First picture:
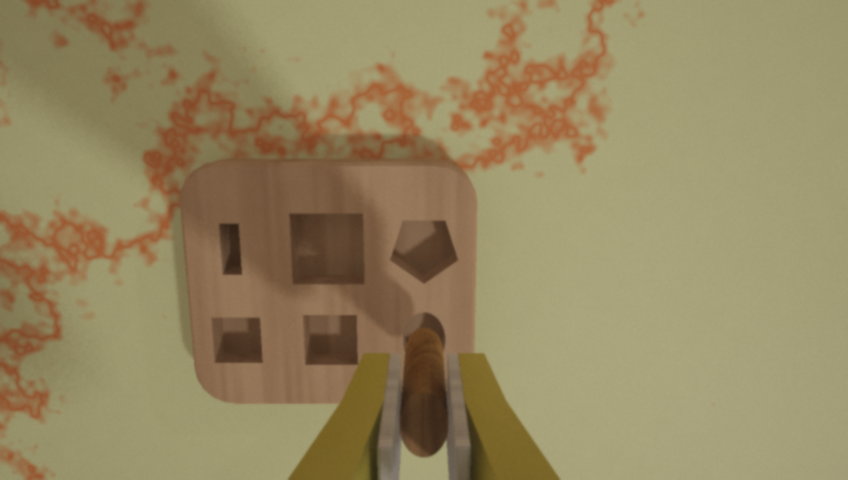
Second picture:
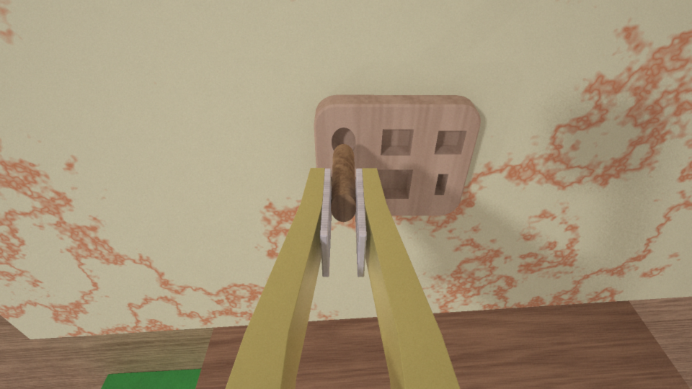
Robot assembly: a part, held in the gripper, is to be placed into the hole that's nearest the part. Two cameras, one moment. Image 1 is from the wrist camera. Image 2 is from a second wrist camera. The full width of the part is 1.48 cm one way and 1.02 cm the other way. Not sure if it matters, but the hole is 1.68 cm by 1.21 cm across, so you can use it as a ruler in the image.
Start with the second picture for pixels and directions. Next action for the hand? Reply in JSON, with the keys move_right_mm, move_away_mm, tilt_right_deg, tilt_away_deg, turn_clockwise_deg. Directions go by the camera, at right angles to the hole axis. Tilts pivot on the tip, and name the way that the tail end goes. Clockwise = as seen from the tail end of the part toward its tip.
{"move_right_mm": 0.0, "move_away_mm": -1.0, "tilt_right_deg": 0, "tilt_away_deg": 0, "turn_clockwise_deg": 0}
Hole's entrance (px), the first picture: (424, 340)
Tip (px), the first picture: (424, 354)
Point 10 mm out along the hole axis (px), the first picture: (424, 354)
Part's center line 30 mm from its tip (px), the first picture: (423, 410)
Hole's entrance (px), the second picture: (343, 142)
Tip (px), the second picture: (343, 157)
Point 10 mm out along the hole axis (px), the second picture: (343, 153)
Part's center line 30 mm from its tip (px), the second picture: (343, 198)
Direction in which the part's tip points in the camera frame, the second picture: [0.00, -0.62, 0.78]
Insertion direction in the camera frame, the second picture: [0.00, -0.62, 0.78]
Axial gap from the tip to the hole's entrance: 1.19 cm
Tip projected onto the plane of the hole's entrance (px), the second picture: (343, 144)
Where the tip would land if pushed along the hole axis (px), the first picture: (424, 337)
